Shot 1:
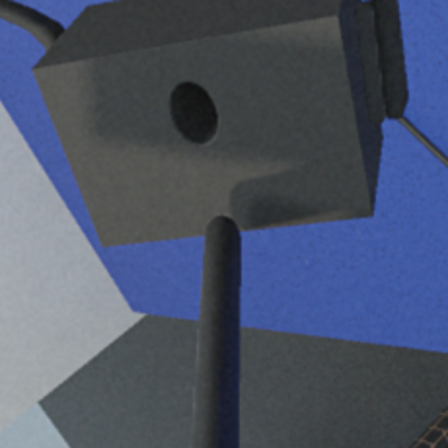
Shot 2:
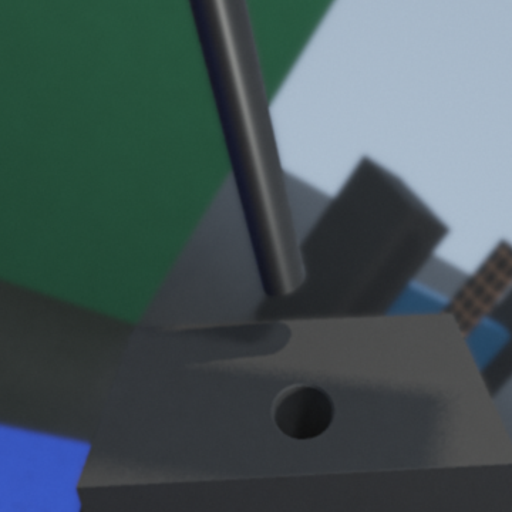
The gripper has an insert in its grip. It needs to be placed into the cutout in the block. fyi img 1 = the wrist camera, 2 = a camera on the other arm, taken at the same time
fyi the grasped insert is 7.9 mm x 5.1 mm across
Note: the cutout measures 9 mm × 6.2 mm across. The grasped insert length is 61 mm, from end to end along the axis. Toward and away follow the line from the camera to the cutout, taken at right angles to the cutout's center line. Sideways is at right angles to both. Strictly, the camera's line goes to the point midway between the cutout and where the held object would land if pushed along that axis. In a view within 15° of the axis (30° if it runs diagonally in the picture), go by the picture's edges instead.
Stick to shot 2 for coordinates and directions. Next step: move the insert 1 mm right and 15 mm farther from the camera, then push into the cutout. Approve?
No. That move goes the wrong way. Tilt the insert's tail end 9.5° right and 2.9° closer to the camera, pivoting on its tip. Twist it 12.8° counterclockwise, as seen from its tail end. Shift the insert 1 mm right and 15 mm closer to the camera. Then push it straight in.

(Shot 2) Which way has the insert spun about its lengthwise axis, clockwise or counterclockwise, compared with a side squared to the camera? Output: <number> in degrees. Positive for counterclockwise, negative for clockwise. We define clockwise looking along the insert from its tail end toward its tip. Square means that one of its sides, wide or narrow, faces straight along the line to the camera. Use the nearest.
-18.1
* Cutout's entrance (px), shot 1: x=194, y=114
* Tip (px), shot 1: x=222, y=239
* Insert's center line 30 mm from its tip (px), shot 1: x=217, y=392
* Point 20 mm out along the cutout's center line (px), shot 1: x=156, y=190
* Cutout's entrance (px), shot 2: x=302, y=409
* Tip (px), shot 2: x=284, y=281
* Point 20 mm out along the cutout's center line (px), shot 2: x=295, y=232
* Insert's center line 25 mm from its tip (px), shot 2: x=231, y=58
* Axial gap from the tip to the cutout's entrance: 7 mm
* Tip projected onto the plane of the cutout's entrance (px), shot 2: x=287, y=333
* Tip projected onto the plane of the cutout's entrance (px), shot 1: x=232, y=211
